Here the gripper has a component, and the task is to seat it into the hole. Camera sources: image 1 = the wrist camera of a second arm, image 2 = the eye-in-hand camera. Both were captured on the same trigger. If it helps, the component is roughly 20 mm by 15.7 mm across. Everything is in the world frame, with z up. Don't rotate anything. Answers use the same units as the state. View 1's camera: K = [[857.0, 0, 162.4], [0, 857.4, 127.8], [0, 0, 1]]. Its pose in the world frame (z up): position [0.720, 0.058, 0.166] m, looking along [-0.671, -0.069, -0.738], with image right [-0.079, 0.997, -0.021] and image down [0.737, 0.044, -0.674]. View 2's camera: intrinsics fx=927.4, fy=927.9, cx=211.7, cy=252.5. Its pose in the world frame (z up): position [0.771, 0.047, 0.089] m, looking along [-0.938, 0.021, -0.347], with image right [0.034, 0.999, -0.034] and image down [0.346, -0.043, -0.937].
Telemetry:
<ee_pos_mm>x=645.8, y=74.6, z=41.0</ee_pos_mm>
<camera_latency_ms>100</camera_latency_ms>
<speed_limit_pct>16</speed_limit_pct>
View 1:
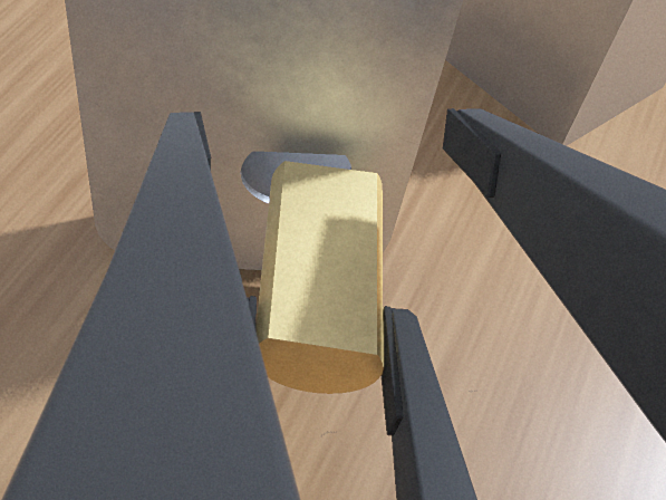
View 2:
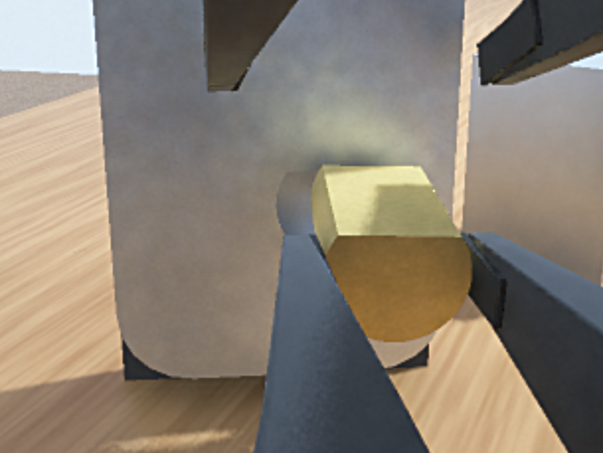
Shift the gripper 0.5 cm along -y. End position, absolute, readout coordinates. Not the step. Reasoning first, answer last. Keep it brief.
Now at x=645.8, y=74.6, z=41.0
Move by x=0.0, y=-5.0, z=0.0
x: 645.8 + 0.0 = 645.8
y: 74.6 - 5.0 = 69.6
z: 41.0 + 0.0 = 41.0
Final answer: x=645.8, y=69.6, z=41.0
